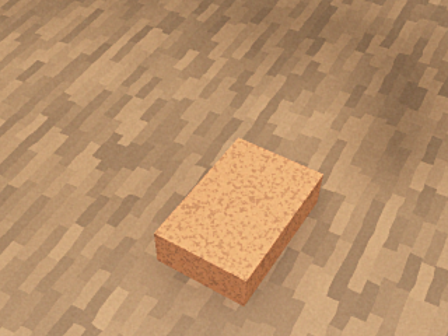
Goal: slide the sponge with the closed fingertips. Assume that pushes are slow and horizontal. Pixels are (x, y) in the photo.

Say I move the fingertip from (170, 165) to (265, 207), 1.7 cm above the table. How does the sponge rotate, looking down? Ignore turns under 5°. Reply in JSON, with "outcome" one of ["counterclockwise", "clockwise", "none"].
{"outcome": "clockwise"}

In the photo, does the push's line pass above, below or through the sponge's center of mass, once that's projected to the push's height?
Above it

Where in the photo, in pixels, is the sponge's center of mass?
(241, 216)

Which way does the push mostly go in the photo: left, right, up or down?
right
